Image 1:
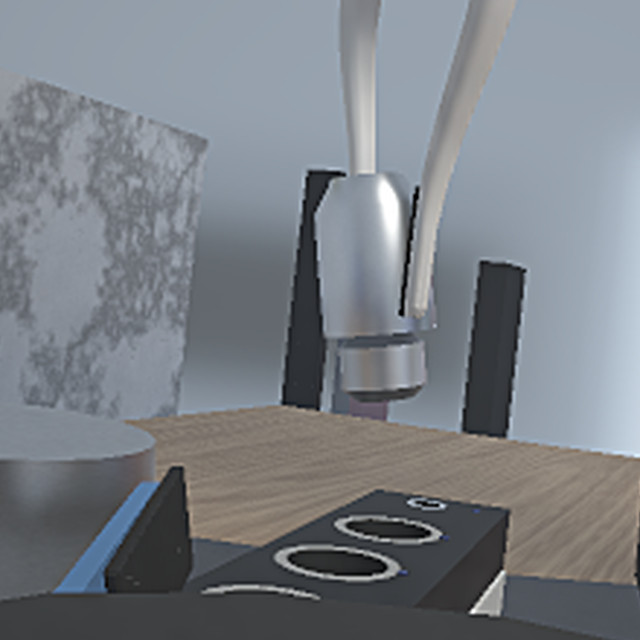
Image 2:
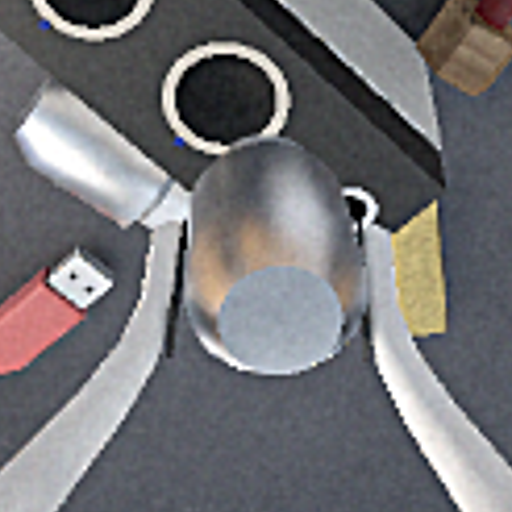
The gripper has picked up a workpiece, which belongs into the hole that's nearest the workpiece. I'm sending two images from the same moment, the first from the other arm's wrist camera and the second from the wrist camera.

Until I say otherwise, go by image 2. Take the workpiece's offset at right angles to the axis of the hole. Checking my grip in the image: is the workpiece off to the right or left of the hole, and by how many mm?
Right, 7.3 mm

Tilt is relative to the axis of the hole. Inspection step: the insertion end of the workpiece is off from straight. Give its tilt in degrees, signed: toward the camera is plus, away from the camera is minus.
-10°

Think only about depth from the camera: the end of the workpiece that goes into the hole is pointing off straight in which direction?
Away from the camera

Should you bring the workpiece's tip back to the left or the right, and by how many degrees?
The right, 3°
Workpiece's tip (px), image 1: (385, 398)
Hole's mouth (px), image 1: (388, 529)
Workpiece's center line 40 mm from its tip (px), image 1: (370, 208)
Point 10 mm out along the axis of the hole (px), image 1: (393, 482)
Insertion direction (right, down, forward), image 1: [-0.11, 0.99, -0.01]
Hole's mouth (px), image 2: (225, 100)
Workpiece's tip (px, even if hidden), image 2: (263, 182)
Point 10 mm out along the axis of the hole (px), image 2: (222, 128)
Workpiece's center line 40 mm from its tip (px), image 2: (277, 297)
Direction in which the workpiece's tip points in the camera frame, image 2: [-0.05, -0.24, 0.97]
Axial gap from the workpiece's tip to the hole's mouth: 26.7 mm
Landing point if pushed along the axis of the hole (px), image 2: (267, 102)
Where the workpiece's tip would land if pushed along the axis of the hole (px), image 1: (373, 520)

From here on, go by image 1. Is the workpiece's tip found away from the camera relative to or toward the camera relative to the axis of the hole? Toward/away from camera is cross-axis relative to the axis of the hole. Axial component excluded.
Away

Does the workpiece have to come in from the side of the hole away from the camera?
Yes
